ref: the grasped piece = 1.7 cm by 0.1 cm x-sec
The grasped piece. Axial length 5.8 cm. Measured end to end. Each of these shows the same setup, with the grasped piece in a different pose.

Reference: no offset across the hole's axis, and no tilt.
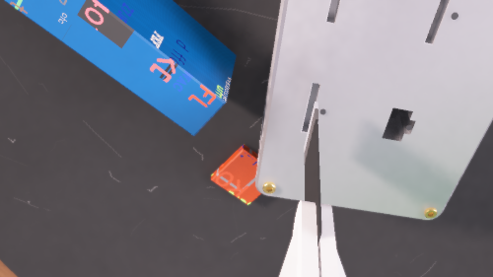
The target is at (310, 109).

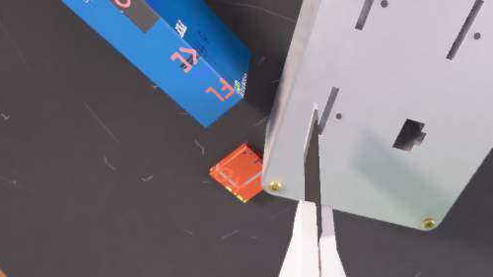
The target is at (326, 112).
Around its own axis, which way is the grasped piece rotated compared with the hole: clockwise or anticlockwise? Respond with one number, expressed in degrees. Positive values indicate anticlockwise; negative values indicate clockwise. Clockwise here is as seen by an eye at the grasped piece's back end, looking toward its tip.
6
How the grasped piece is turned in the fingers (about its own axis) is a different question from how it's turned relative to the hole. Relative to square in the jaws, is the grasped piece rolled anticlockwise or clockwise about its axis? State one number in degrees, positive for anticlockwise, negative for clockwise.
0
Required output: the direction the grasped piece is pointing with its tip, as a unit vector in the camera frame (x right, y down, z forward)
[-0.01, -0.72, 0.70]

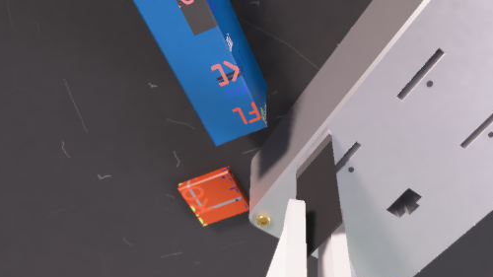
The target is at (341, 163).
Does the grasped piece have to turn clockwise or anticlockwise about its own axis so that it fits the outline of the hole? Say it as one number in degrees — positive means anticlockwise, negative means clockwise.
2
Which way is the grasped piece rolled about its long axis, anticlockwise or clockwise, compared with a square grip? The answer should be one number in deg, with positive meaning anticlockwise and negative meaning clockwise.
-28
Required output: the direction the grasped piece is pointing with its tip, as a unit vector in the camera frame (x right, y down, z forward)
[-0.01, -0.57, 0.82]
